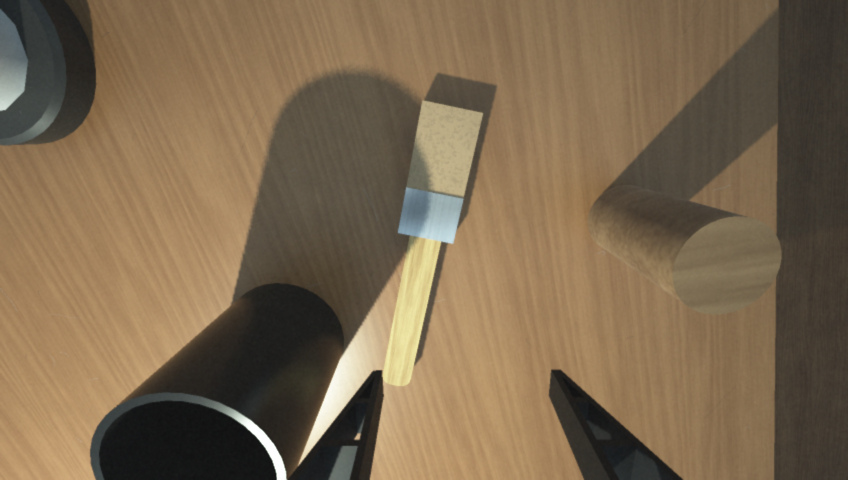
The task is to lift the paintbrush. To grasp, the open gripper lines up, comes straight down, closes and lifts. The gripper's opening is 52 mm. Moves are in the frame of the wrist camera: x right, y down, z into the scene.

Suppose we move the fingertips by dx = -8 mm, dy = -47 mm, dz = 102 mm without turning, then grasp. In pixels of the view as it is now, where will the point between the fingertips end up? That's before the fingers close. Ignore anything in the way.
(433, 236)

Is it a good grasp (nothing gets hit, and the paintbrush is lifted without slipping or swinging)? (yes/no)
yes
